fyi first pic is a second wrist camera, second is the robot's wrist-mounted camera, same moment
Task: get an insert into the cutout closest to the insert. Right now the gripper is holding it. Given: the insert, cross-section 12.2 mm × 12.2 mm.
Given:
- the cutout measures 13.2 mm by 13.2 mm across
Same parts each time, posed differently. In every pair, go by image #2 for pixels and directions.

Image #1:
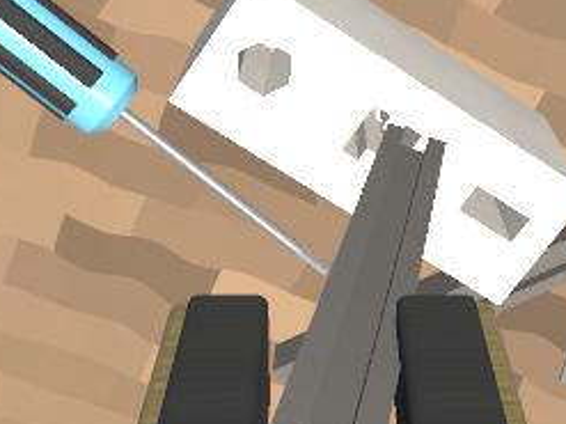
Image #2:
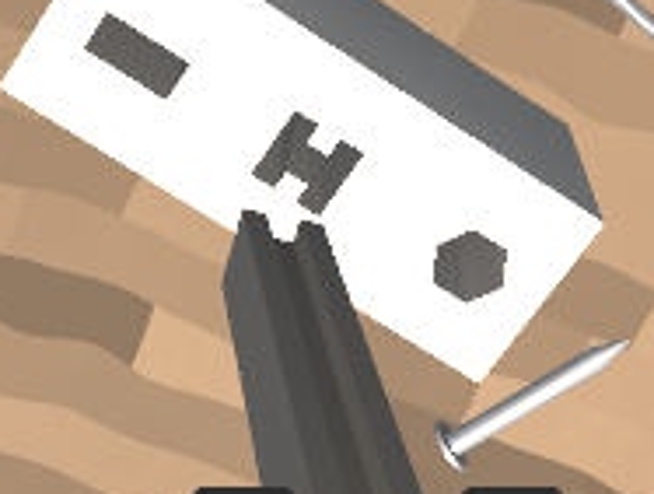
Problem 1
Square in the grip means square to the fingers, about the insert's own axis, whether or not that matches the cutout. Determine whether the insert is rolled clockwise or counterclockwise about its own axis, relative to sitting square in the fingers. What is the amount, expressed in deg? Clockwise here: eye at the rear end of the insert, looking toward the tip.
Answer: clockwise, 16 degrees
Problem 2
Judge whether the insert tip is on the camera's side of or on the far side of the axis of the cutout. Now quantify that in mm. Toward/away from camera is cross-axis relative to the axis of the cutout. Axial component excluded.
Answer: far side, 6.3 mm
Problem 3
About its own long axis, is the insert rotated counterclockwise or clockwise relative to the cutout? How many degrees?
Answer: counterclockwise, 18 degrees
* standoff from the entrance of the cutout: 21.5 mm

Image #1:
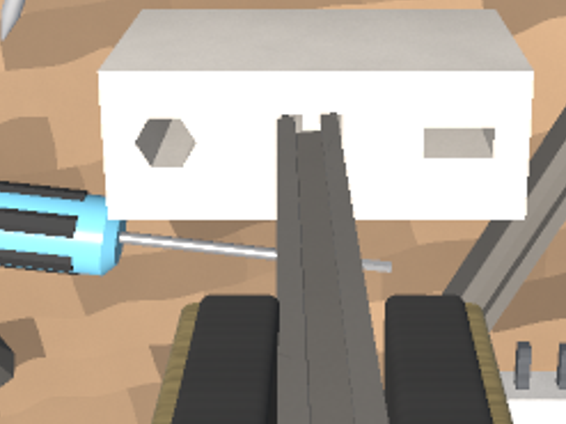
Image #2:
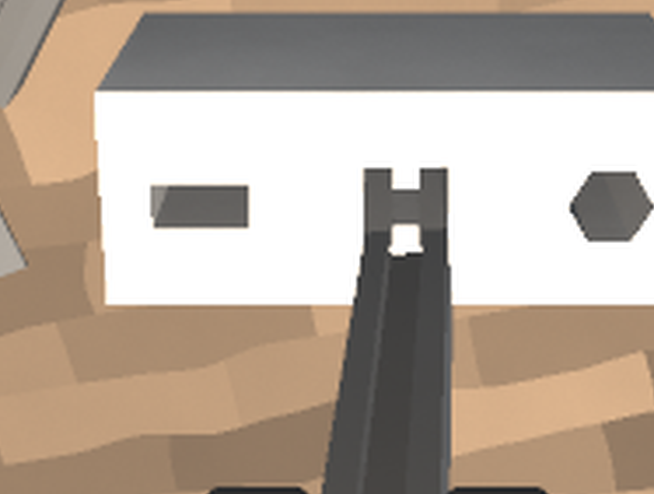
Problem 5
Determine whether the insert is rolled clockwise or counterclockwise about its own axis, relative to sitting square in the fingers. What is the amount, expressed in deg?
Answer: counterclockwise, 4 degrees
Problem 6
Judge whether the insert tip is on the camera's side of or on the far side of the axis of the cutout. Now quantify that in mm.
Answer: far side, 5.0 mm
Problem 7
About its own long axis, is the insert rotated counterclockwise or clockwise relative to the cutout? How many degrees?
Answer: counterclockwise, 4 degrees
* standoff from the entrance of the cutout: 11.5 mm

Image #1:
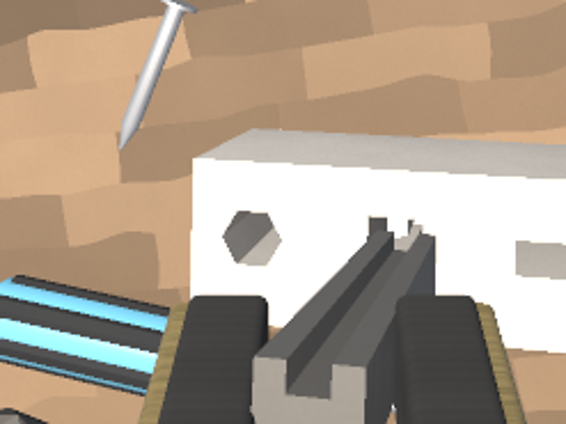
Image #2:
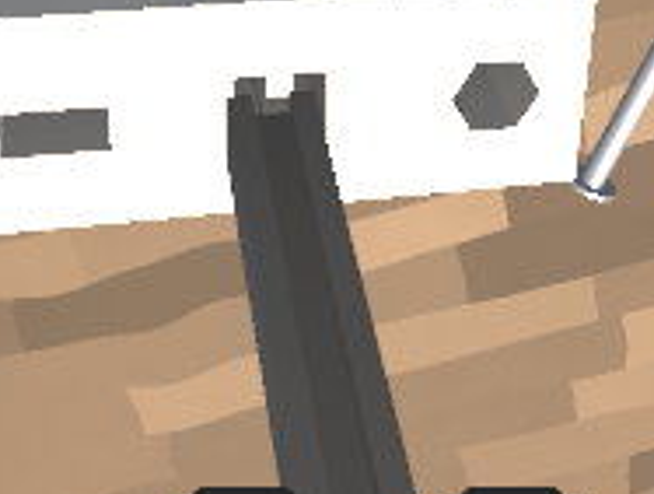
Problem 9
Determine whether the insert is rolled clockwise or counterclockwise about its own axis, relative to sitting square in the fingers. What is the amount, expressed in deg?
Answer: clockwise, 2 degrees
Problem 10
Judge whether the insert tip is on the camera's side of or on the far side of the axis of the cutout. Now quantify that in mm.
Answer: camera's side, 1.6 mm
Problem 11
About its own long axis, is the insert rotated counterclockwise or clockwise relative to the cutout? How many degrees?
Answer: 0 degrees
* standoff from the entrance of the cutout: 5.1 mm
